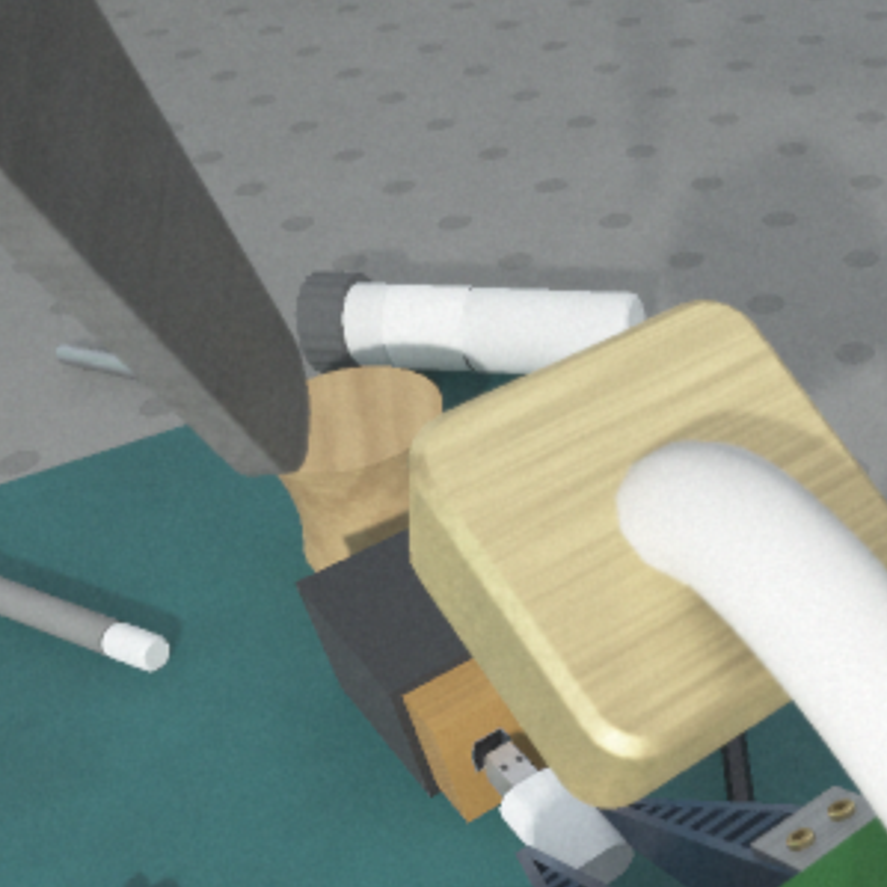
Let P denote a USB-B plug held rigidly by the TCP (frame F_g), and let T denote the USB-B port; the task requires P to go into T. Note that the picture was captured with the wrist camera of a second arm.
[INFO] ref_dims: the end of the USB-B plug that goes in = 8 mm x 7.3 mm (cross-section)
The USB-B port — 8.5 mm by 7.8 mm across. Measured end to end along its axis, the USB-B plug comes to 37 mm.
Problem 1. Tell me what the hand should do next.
It's lined up and straight, so slide it straight in.
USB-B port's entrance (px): [491, 748]
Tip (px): [501, 759]
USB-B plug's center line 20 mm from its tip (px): [552, 816]
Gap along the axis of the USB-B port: 4 mm
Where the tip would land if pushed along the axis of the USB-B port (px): [491, 748]
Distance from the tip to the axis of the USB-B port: 0 mm
